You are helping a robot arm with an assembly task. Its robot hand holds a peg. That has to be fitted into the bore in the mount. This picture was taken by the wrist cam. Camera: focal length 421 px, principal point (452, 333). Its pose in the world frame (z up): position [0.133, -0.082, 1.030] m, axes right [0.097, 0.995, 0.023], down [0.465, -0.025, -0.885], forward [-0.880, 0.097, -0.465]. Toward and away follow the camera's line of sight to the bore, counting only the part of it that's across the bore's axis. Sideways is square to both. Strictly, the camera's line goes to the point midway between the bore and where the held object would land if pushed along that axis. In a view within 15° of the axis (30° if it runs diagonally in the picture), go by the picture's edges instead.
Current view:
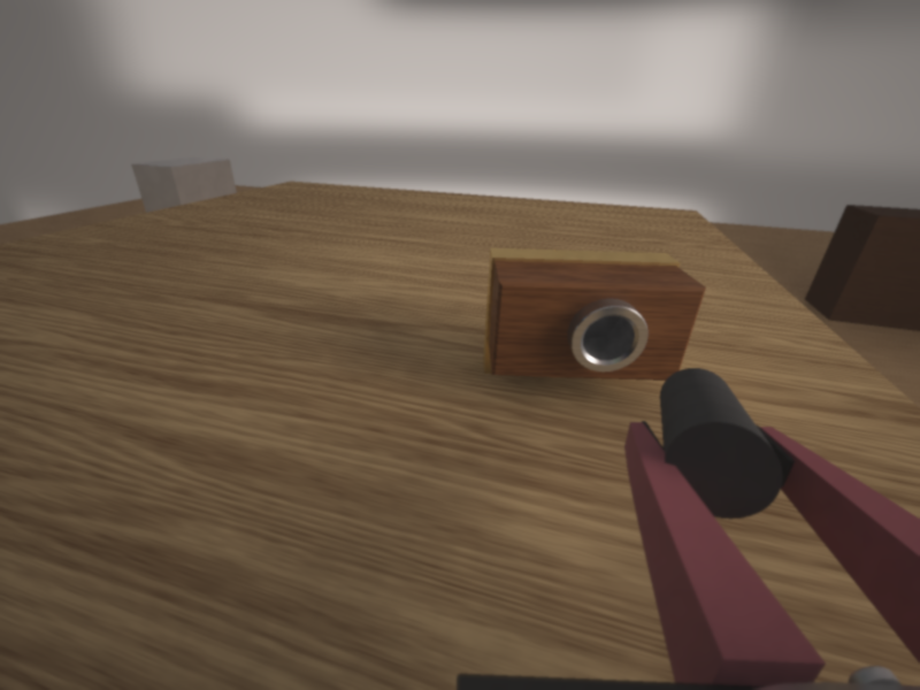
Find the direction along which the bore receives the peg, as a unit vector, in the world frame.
[-0.99, 0.12, 0.00]
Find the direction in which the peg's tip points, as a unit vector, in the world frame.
[-0.81, 0.51, -0.30]
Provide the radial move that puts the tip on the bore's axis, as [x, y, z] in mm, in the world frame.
[-2.1, -17.0, -0.8]
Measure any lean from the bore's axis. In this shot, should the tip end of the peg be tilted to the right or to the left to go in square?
It should be tilted to the left.
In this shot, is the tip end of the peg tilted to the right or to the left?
It's tilted to the right.
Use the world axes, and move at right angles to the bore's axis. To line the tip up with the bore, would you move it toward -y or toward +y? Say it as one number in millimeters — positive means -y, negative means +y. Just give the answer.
17
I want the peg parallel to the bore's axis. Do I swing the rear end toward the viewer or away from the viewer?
Away
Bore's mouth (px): (609, 340)
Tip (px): (694, 398)
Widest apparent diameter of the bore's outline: 53 px
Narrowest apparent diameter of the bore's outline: 43 px
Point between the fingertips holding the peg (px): (695, 434)
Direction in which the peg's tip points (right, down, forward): [0.42, -0.12, 0.90]
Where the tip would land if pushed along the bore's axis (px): (647, 340)
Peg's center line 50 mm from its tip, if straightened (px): (788, 516)
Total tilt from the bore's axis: 30°
